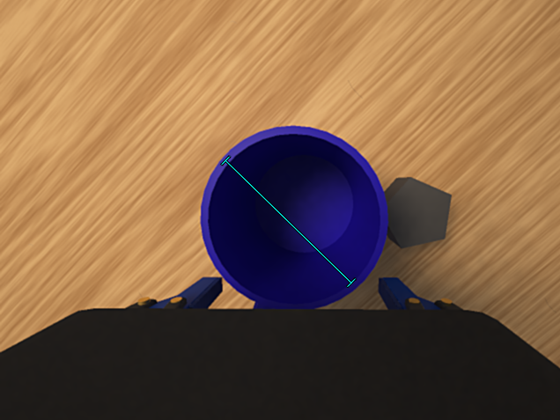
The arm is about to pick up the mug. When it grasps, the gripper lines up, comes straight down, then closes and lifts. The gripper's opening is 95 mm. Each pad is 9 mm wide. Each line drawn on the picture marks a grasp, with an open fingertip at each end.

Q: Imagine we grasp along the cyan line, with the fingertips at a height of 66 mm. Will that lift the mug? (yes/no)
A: yes
